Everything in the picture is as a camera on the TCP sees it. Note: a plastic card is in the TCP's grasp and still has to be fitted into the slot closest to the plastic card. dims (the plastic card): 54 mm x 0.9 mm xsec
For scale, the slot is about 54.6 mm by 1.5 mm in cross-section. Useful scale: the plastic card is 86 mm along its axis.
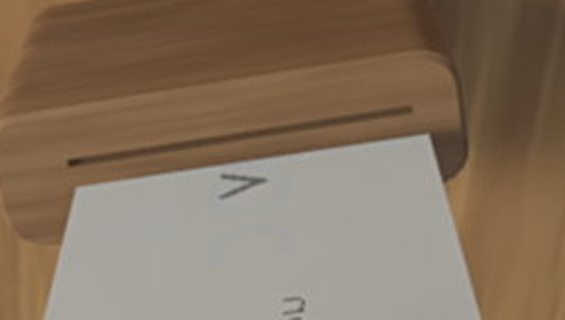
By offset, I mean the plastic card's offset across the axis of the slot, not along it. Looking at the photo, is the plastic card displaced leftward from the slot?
No
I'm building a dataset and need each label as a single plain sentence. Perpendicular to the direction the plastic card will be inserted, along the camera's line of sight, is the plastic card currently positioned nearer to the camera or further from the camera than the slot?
It is positioned further from the camera.
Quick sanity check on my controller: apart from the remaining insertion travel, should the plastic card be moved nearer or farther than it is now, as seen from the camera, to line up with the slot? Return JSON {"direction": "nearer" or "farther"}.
{"direction": "nearer"}
